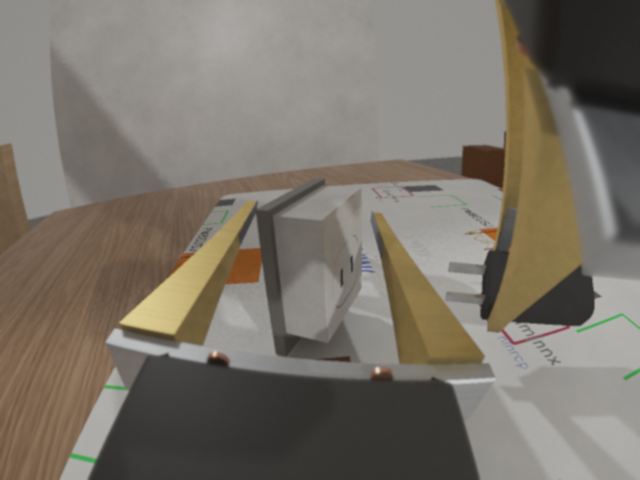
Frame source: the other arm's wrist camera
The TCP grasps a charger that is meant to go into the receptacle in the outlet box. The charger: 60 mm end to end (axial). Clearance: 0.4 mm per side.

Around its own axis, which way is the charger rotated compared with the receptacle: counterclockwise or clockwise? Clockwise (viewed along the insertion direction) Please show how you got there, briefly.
Across its tip, its midline runs from [445, 298] to [448, 265]
Matched to the receptacle, that would run from [446, 290] to [447, 272]
So it's rolled about 36° counterclockwise
=> counterclockwise
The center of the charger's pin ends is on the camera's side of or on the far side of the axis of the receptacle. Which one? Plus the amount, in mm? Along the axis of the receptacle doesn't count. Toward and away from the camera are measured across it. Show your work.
Tip at [447, 281], receptacle at [347, 270]
Gap along the axis ≈ 41.3 mm
Pushed straight in, it lands at [348, 267]
Its miss has a component of 0.6 px away from the camera
Scale that way ≈ 0.71 px/mm
Offset = 0.6 / 0.71 = 0.8 mm
=> 0.8 mm to the far side
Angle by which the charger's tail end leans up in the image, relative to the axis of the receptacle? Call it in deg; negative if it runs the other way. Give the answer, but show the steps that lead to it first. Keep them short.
Tip at [447, 281]
50 mm back along its center line: [564, 291]
If it were straight, that would be at [566, 294]
The difference has a component of 3.2 px up in the image
At about 2.56 px/mm, that's 3.2 / 2.56 = 1.2 mm
Its tail end leans asin(1.2 / 50) = 1° that way, so its tip points down in the image
=> 1
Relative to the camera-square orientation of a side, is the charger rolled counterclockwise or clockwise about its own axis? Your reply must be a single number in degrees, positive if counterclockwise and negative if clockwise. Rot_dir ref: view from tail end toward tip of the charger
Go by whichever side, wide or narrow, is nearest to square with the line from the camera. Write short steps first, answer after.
Across its tip, its midline runs from [445, 298] to [448, 265]
Square to the camera, that would run from [444, 299] to [449, 263]
So it's rolled about 25° clockwise
=> -25
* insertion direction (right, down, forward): [-0.91, -0.10, 0.40]
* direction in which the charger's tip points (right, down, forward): [-0.93, -0.08, 0.36]
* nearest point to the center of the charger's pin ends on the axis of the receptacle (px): [446, 284]
